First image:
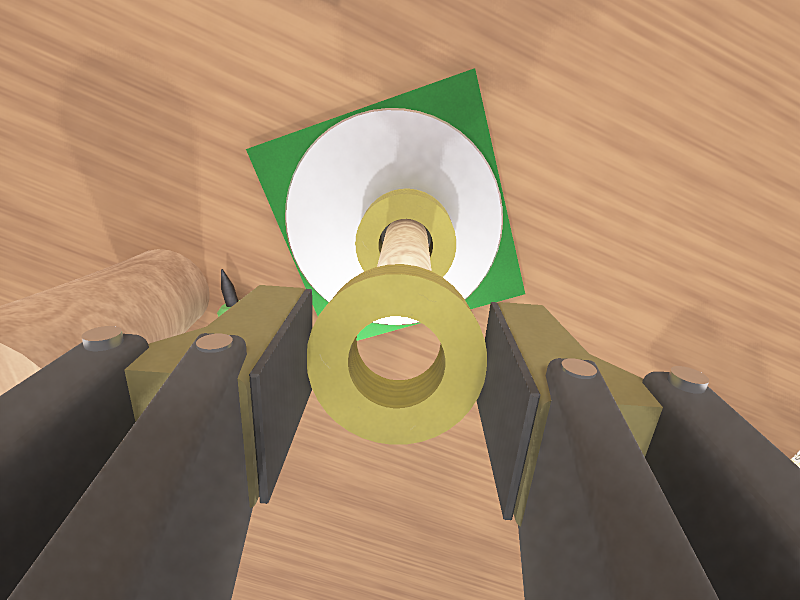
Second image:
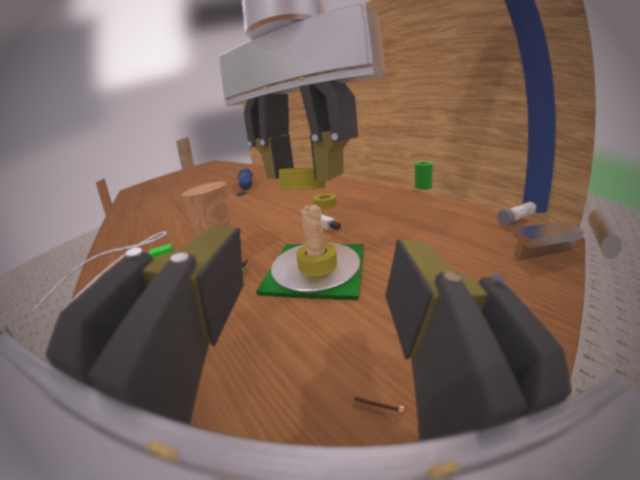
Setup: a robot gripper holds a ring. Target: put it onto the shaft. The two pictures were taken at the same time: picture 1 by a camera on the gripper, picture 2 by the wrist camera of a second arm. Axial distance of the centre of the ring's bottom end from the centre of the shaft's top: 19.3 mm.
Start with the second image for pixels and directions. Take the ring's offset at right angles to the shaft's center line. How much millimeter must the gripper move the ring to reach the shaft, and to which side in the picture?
4.1 mm to the right

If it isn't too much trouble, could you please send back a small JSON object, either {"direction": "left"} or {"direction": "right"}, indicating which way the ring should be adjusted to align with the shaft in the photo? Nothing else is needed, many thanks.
{"direction": "right"}

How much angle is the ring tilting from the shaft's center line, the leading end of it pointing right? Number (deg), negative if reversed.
-6

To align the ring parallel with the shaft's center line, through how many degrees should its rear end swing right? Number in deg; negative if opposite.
-6

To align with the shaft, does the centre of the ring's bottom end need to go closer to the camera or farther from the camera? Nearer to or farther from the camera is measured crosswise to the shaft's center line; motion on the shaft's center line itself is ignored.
farther

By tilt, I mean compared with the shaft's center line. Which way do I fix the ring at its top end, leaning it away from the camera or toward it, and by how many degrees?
Toward the camera, 8°

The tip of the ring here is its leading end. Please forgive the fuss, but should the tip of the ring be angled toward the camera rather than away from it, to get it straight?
No
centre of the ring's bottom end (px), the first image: [398, 341]
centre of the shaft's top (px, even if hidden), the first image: [403, 286]
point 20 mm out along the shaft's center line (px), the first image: [401, 317]
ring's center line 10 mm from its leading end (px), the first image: [397, 355]
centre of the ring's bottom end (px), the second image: [302, 187]
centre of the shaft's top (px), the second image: [310, 207]
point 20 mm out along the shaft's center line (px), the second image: [307, 184]
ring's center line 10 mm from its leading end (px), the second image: [302, 174]
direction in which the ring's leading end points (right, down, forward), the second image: [0.02, 0.95, 0.31]
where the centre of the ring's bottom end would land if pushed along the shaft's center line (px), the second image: [305, 210]
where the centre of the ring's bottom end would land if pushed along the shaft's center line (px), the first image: [400, 308]

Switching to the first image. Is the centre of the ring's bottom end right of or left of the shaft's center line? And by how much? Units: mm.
left, 0.2 mm

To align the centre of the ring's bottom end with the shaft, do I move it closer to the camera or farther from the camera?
closer

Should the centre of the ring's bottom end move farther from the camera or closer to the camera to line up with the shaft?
closer
